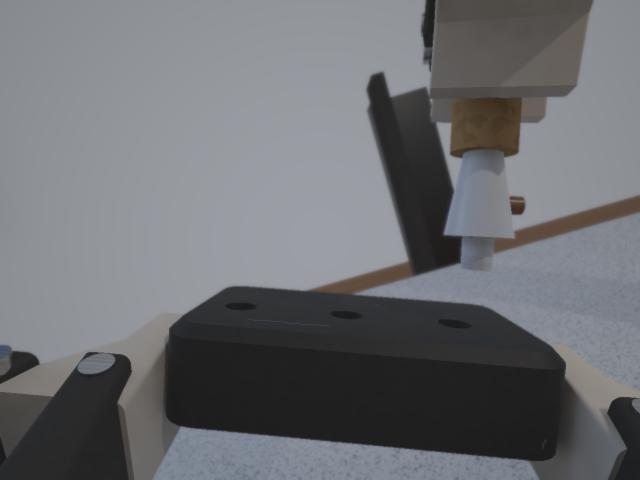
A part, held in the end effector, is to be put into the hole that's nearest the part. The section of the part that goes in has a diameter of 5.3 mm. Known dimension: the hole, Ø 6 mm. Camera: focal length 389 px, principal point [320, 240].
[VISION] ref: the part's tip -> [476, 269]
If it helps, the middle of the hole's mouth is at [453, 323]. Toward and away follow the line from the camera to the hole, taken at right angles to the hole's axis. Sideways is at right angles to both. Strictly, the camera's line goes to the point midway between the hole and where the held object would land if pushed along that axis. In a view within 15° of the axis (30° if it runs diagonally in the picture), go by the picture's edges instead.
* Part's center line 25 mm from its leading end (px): [484, 128]
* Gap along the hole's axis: 10.6 mm
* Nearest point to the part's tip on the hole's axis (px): [459, 266]
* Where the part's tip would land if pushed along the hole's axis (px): [470, 327]
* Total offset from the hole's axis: 3.1 mm
